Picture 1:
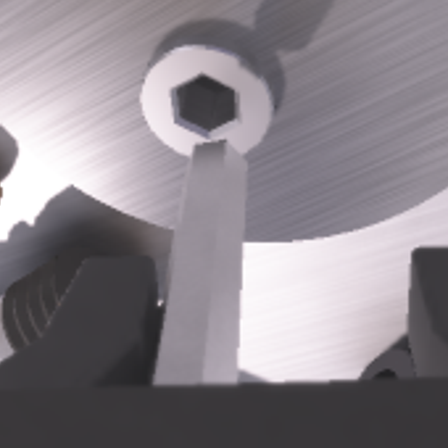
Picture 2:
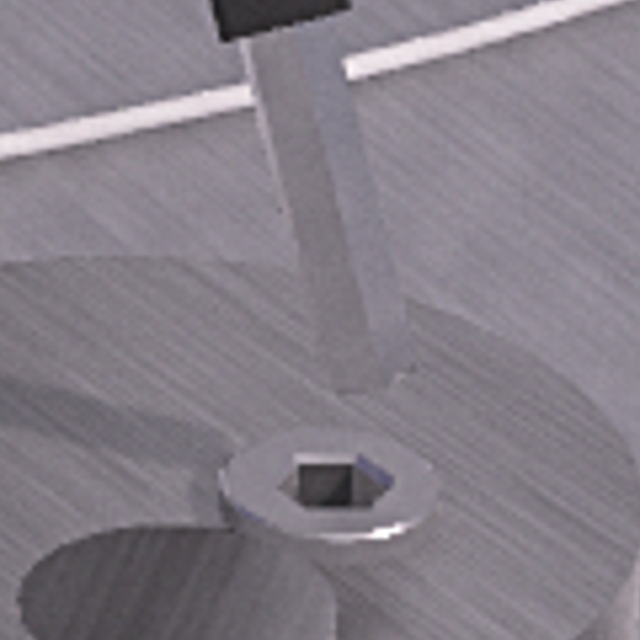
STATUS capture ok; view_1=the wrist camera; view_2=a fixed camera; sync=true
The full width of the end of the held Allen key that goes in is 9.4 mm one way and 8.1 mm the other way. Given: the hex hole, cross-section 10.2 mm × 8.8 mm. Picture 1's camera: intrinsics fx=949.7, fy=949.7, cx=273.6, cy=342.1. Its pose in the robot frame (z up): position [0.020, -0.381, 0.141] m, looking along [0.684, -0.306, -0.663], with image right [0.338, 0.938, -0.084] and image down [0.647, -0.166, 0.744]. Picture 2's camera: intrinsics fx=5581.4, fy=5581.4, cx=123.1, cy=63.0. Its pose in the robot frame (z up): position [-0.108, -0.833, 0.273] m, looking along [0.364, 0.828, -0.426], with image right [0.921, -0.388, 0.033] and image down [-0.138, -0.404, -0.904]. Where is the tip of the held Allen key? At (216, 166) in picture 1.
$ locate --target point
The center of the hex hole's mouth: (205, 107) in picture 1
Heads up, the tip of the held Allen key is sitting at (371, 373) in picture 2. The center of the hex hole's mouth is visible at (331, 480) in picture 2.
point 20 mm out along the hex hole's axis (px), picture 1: (186, 191)
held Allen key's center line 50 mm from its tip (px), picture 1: (195, 352)
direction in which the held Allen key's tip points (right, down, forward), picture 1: [-0.01, -0.54, 0.84]
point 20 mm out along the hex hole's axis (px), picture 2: (342, 288)
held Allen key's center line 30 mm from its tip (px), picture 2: (297, 78)
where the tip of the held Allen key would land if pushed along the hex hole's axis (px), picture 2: (365, 466)
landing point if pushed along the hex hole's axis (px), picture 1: (224, 126)
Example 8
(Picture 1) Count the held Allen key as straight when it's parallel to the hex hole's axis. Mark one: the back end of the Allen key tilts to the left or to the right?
right
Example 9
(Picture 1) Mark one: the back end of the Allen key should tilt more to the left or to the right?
left
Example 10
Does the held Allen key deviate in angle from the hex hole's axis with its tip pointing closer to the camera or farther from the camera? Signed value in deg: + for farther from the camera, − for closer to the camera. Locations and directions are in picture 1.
16
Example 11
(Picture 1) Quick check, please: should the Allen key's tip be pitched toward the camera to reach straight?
Yes
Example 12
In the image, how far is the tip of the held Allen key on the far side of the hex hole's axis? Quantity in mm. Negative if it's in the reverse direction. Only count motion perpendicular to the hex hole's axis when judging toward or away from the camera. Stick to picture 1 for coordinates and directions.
2.7
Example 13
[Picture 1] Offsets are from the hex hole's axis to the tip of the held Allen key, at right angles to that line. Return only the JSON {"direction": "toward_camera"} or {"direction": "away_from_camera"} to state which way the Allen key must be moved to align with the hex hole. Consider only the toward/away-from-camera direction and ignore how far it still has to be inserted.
{"direction": "toward_camera"}
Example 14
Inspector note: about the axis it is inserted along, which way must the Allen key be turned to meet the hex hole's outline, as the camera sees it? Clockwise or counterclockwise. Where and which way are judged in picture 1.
counterclockwise
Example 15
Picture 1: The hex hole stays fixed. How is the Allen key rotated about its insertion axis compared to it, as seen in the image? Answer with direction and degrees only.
clockwise 21 degrees
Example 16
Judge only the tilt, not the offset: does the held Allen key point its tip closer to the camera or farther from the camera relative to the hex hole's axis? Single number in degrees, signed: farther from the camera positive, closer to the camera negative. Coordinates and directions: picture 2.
-3
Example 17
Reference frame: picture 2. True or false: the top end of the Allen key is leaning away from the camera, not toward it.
True
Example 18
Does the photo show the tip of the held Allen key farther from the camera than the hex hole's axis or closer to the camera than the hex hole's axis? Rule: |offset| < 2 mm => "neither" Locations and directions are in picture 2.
farther
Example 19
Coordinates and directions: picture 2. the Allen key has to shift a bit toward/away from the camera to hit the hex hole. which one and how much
toward, 3.1 mm
